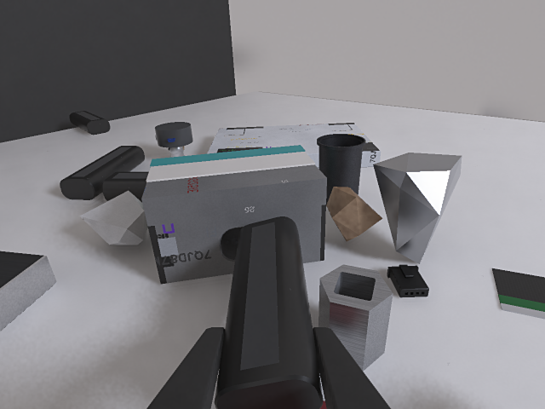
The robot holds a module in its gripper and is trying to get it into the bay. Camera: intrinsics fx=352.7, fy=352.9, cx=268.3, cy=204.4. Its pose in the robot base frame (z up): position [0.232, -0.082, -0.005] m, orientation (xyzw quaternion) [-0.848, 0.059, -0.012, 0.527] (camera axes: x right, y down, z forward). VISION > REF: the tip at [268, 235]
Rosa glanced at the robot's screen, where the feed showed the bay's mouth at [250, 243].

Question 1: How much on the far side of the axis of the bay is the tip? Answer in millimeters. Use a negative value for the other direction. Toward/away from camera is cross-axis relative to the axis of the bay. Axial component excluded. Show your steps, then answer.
Tip at [268, 235], bay at [250, 243]
Gap along the axis ≈ 4.7 mm
Pushed straight in, it lands at [267, 230]
Its miss has a component of 7.3 px nearer to the camera
Scale that way ≈ 1.7 px/mm
Offset = 7.3 / 1.7 = 4.3 mm
So: -4.3

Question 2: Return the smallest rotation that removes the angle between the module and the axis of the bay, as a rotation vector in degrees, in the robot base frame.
[0, 0, 10]

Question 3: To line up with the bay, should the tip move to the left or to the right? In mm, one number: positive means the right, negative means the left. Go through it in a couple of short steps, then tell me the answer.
Tip at [268, 235], bay at [250, 243]
Gap along the axis ≈ 4.7 mm
Pushed straight in, it lands at [267, 230]
Its miss has a component of 19.7 px to the right
Scale that way ≈ 2.0 px/mm
Offset = 19.7 / 2.0 = 9.8 mm
So: -9.8

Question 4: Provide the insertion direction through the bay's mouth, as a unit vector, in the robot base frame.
[-0.07, 1.00, 0.00]

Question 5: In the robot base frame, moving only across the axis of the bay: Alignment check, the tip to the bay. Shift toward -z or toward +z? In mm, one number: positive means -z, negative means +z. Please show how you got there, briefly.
Move to the right ≈ -9.8 mm, along [0.98, 0.07, 0.20]
Move further from the camera ≈ 4.3 mm, along [0.20, 0.01, -0.98]
z: -9.8 × 0.2 + 4.3 × -0.98 = -6.2 mm
So: 6.2

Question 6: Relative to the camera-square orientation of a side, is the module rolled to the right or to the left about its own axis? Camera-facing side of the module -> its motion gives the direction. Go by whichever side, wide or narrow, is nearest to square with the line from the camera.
left

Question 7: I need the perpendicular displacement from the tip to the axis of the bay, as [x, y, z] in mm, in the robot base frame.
[-8.8, -0.6, -6.1]

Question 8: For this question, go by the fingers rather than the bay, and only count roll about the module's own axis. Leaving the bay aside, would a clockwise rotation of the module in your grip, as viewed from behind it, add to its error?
No

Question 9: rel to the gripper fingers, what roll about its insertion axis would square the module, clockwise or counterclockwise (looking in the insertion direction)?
clockwise

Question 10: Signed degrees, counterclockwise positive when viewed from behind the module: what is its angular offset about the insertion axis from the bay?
+13

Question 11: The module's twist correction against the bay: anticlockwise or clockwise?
The twist correction is clockwise.
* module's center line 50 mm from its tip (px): [268, 307]
